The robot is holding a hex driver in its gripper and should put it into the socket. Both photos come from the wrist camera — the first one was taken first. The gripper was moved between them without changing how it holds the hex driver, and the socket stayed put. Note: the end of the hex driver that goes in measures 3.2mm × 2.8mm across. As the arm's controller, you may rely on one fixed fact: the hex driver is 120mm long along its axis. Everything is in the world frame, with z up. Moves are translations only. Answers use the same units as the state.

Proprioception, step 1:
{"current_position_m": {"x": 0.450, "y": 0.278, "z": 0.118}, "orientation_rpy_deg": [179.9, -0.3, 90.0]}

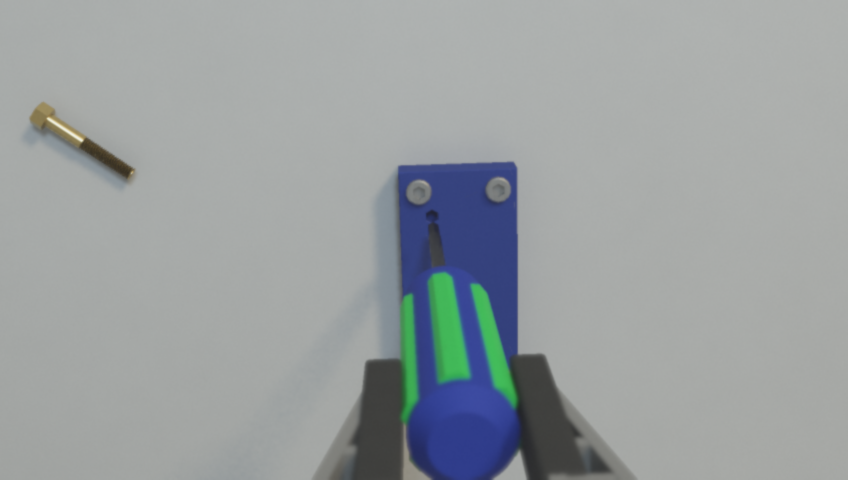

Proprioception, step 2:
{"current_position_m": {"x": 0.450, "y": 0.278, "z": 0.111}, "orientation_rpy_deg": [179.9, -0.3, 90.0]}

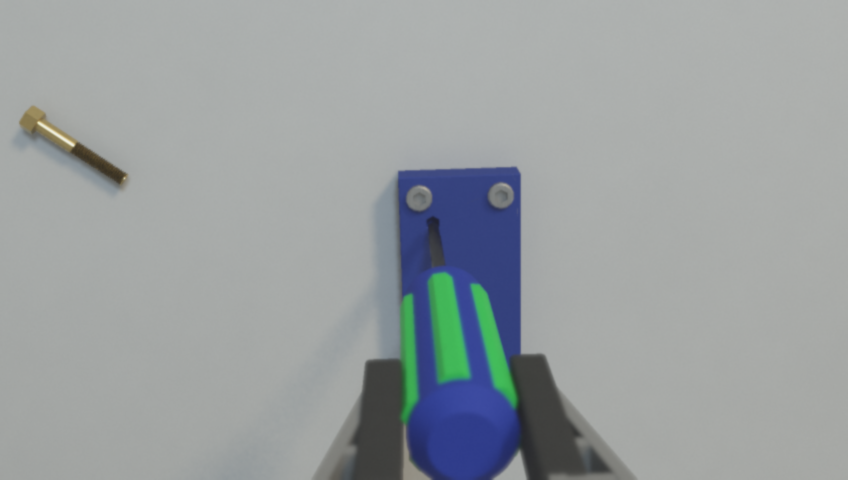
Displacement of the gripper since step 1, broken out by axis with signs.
{"x": 0.000, "y": 0.000, "z": -0.007}
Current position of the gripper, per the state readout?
{"x": 0.450, "y": 0.278, "z": 0.111}
